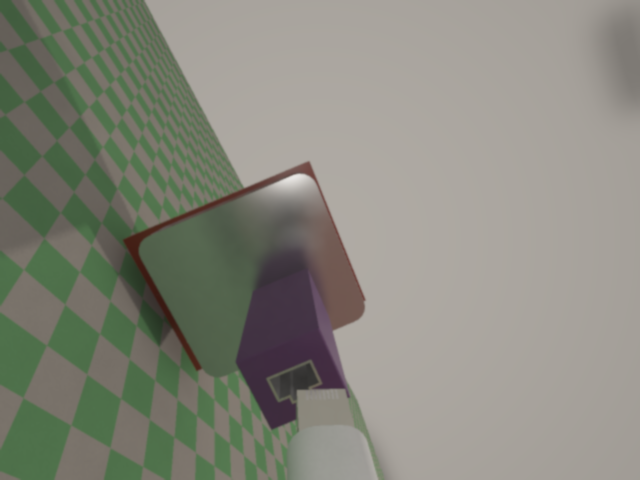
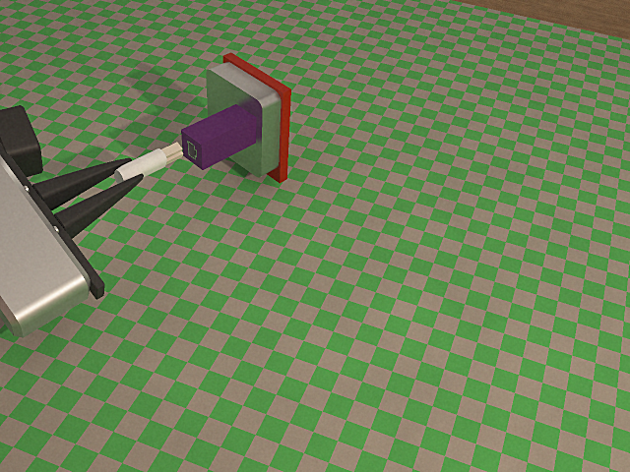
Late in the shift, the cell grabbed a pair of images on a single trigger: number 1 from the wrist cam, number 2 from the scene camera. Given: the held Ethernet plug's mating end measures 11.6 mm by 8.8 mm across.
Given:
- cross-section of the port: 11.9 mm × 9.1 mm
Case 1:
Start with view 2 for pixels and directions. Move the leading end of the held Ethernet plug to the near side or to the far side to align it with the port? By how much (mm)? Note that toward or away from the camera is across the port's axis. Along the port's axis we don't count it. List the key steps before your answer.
View 2: tip at [178, 149], port at [191, 150]
View 1: tip at [320, 400], port at [294, 381]
Let g be the gap along the axis, d the offset away from view 2's camera, and s the offset downward in view 2
s ≈ -4.5 mm
In view 2 it looks 8.2 mm out along the axis: 0.88 g + 0.47 d = 8.2
In view 1 it looks 6.1 mm across the axis (right is positive): -0.9 d - 0.45 s = 6.1
Solving: g = 11.7 mm, d = -4.5 mm
So: Far side, 4.5 mm

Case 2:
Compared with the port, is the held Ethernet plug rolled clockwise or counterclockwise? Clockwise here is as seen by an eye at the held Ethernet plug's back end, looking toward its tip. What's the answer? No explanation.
Clockwise

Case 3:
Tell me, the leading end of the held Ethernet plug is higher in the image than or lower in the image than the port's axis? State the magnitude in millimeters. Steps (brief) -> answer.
Tip at [178, 149], port at [191, 150]
Gap along the axis ≈ 11.8 mm
Pushed straight in, it lands at [191, 143]
Its miss has a component of 6.2 px toward the top of the picture
Scale that way ≈ 1.37 px/mm
Offset = 6.2 / 1.37 = 4.5 mm
So: Higher, 4.5 mm
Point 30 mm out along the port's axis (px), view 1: [297, 473]
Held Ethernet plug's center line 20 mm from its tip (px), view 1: [330, 469]
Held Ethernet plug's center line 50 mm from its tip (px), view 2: [120, 177]
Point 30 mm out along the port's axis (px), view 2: [158, 166]
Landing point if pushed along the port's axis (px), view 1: [316, 372]
